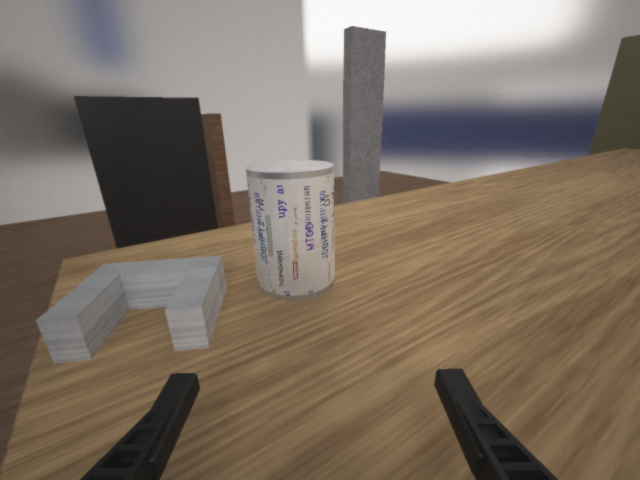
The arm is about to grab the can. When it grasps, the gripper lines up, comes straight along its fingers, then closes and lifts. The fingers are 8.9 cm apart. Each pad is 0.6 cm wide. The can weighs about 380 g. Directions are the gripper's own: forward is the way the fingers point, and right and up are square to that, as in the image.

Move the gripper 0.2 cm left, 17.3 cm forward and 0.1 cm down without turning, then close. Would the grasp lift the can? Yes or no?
No
